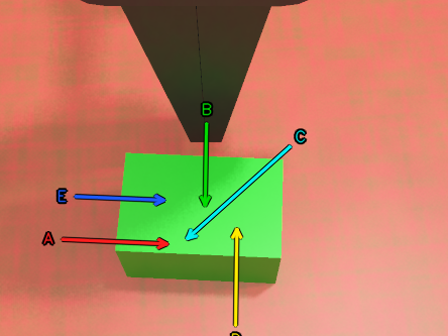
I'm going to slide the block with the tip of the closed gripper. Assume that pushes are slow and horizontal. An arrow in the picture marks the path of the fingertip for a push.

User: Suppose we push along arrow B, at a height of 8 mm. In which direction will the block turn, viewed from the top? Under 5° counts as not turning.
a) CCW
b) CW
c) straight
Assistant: c
